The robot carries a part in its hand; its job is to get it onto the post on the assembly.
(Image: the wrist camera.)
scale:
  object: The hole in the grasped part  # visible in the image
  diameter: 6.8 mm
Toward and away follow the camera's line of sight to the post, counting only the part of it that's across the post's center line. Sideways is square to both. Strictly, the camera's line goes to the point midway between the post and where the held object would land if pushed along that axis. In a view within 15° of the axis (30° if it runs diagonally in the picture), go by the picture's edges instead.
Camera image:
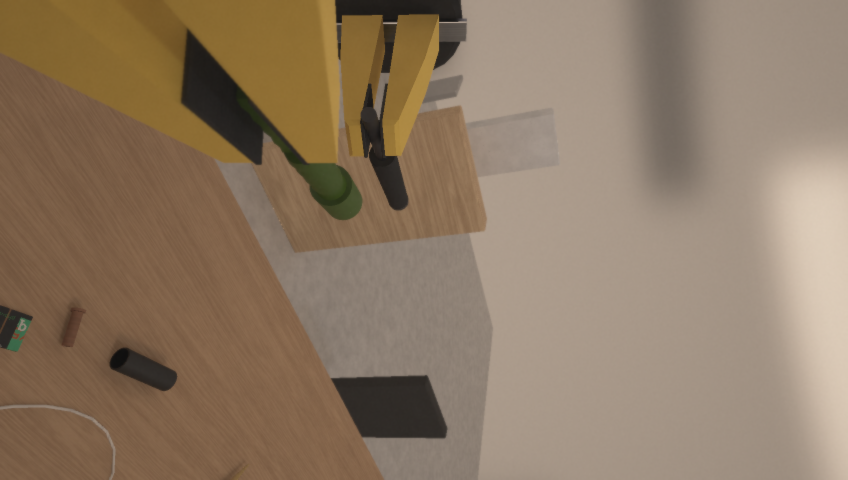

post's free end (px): (368, 114)
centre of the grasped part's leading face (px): (343, 201)
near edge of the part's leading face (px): (352, 218)
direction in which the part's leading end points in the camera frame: [0.03, 0.16, 0.99]
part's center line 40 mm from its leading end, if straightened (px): (317, 171)
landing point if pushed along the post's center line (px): (345, 203)
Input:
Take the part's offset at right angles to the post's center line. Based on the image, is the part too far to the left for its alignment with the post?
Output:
Yes
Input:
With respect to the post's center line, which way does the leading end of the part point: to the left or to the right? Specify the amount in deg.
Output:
left, 0.6°
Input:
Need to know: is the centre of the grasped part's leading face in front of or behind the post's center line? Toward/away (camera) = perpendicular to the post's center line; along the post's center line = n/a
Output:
in front
